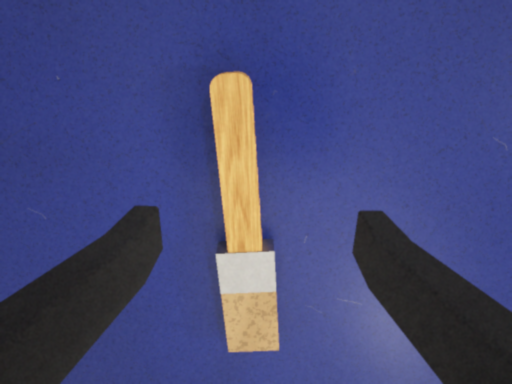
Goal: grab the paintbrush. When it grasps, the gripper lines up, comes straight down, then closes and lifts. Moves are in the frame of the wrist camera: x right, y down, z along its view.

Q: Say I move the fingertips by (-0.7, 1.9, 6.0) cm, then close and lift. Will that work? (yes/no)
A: yes
